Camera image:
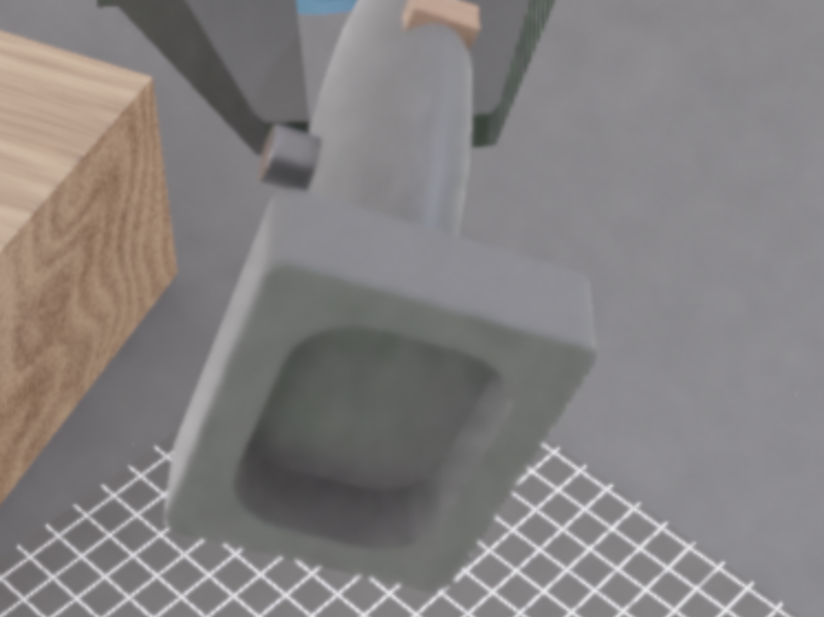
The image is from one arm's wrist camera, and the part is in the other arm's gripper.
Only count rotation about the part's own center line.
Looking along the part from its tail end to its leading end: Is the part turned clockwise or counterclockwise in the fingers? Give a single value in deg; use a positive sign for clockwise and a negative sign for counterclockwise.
-18

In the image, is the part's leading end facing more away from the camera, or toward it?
toward

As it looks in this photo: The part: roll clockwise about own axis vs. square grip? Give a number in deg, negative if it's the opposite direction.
18

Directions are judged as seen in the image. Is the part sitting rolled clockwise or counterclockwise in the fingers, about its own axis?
clockwise

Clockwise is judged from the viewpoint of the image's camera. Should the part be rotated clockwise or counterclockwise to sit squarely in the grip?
counterclockwise
